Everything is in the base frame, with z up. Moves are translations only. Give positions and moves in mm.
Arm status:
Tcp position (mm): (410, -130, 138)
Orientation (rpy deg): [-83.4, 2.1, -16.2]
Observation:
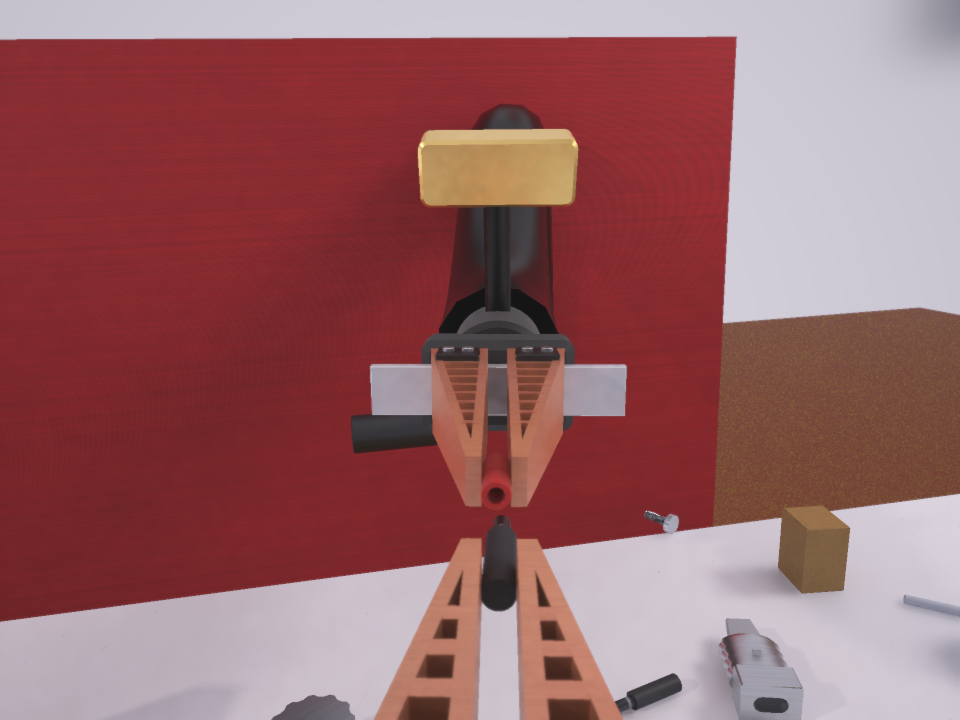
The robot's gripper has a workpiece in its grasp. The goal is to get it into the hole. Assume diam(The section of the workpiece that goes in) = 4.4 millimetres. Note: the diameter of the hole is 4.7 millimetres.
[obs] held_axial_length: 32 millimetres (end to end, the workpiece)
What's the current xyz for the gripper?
(410, -130, 138)
